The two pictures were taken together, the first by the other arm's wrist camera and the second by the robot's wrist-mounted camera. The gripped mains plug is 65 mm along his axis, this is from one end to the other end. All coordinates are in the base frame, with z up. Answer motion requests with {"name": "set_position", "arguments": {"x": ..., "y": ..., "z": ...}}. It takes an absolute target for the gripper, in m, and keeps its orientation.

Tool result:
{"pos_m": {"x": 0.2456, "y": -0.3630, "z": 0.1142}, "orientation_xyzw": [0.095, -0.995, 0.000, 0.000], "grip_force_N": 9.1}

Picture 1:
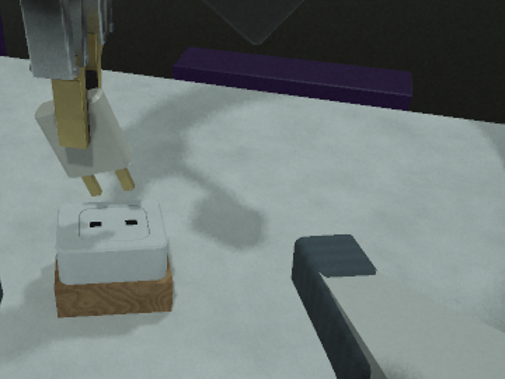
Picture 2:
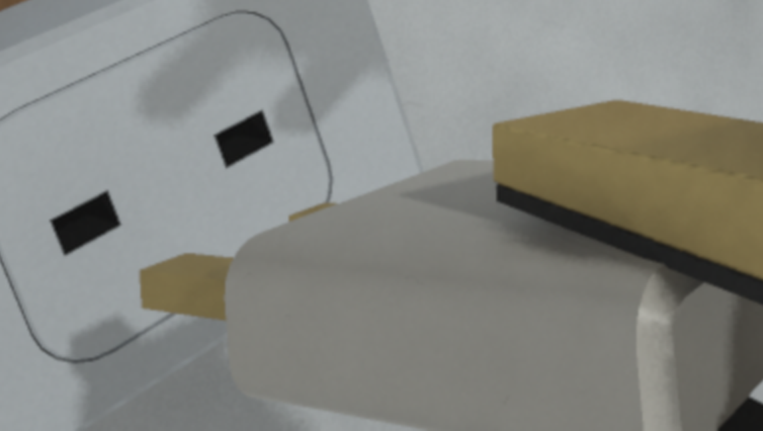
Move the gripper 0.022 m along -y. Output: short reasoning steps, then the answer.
Now at {"x": 0.2456, "y": -0.3630, "z": 0.1142}
Move by {"x": 0.0000, "y": -0.0220, "z": 0.0000}
x: 0.2456 + 0.0000 = 0.2456
y: -0.3630 - 0.0220 = -0.3850
z: 0.1142 + 0.0000 = 0.1142
Final answer: {"name": "set_position", "arguments": {"x": 0.2456, "y": -0.3850, "z": 0.1142}}
